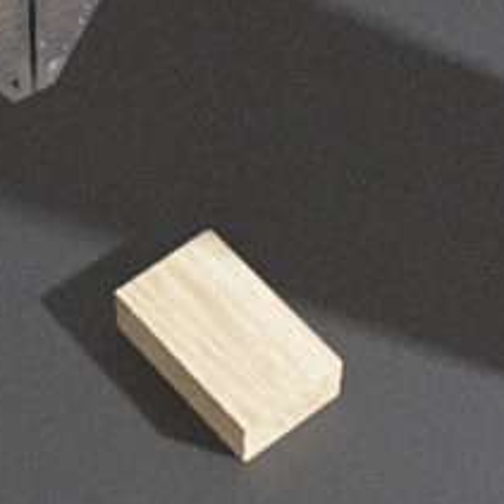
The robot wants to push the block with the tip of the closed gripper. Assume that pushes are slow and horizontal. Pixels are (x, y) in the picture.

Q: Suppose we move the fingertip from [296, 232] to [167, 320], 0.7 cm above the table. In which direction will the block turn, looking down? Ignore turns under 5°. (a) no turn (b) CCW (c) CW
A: b

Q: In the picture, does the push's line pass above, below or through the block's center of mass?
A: Above it

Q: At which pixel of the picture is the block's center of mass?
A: [226, 343]

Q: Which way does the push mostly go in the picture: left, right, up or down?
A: left
